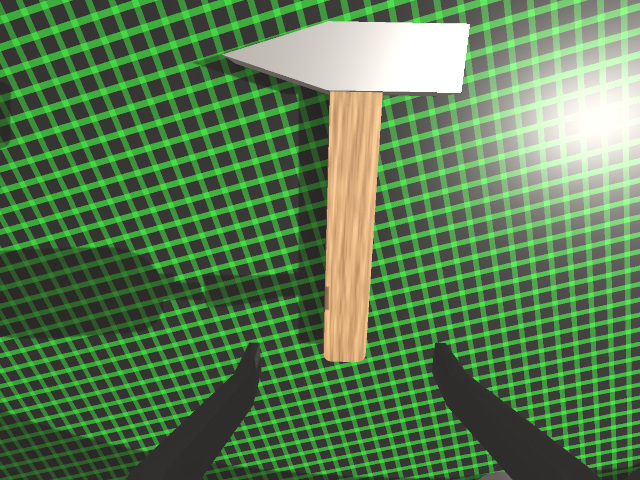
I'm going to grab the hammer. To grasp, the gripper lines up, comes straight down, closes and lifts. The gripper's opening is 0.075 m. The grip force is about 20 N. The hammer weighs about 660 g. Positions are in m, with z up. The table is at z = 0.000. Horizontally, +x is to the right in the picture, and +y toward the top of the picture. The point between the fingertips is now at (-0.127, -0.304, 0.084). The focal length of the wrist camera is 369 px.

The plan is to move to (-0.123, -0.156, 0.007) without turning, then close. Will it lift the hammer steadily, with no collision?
No.

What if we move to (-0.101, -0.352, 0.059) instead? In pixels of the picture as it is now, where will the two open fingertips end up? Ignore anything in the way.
(320, 404) and (459, 404)

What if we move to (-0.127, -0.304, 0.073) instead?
(264, 343) and (426, 343)

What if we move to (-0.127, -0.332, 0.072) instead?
(267, 390) and (420, 390)

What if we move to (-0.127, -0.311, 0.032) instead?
(275, 312) and (406, 312)

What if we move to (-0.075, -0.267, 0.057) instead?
(376, 257) and (535, 256)

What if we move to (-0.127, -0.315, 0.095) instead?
(258, 397) and (438, 397)

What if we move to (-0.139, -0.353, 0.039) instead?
(256, 381) and (382, 381)

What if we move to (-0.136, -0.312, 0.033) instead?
(260, 315) and (391, 315)
